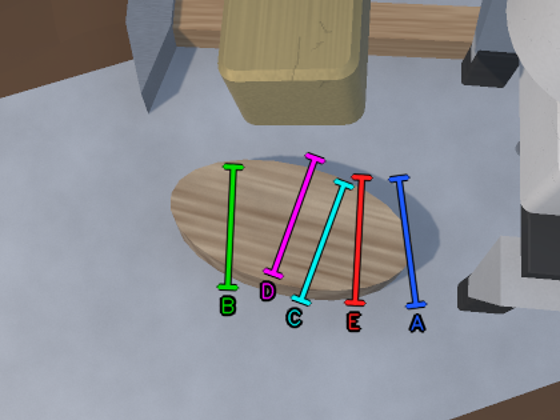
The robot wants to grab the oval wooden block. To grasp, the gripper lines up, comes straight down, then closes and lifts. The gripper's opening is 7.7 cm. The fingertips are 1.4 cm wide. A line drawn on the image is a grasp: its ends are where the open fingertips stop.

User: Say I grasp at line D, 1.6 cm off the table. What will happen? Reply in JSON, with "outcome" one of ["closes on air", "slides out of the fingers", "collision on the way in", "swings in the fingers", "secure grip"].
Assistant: {"outcome": "collision on the way in"}
